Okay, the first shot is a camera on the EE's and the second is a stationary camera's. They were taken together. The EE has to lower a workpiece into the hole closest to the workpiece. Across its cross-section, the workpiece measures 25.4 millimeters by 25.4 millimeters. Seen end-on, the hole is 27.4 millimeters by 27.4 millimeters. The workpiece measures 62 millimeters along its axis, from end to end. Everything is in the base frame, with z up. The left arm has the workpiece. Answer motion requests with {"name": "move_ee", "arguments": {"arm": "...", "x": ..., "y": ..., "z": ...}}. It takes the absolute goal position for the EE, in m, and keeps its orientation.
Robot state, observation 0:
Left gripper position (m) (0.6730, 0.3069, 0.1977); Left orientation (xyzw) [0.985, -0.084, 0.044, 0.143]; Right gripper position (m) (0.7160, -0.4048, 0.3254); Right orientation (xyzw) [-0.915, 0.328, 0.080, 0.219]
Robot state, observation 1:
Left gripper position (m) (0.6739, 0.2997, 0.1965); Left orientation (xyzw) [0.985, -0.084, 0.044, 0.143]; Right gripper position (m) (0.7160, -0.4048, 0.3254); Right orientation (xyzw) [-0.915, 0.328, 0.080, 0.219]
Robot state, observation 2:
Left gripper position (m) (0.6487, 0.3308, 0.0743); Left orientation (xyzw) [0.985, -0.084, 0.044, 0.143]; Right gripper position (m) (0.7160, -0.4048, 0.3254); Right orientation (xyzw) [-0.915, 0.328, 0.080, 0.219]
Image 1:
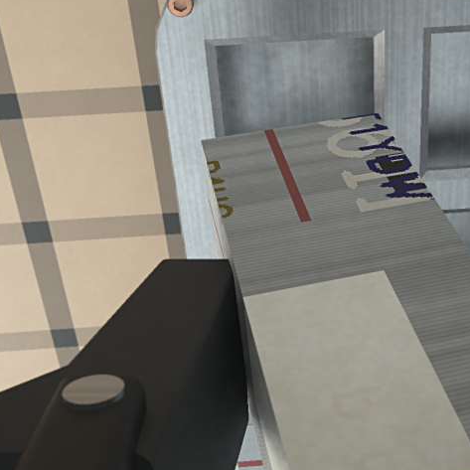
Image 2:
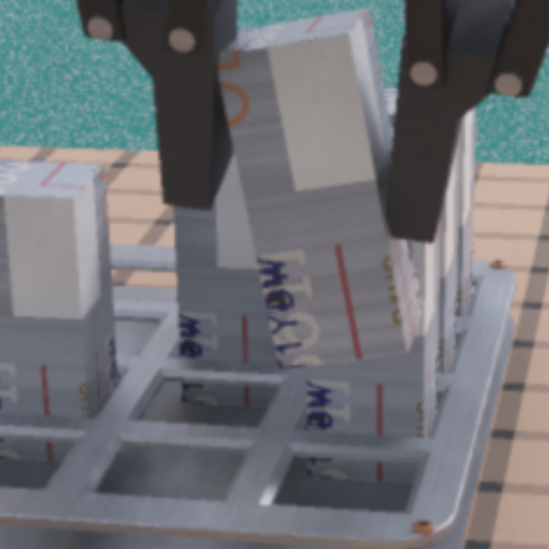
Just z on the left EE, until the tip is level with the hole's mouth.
{"name": "move_ee", "arguments": {"arm": "left", "x": 0.6487, "y": 0.3308, "z": 0.0438}}
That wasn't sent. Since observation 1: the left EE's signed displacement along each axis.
(-0.0252, 0.0311, -0.1222)
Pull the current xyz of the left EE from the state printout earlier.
(0.6487, 0.3308, 0.0743)
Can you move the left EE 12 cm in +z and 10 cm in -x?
{"name": "move_ee", "arguments": {"arm": "left", "x": 0.5487, "y": 0.3308, "z": 0.1943}}
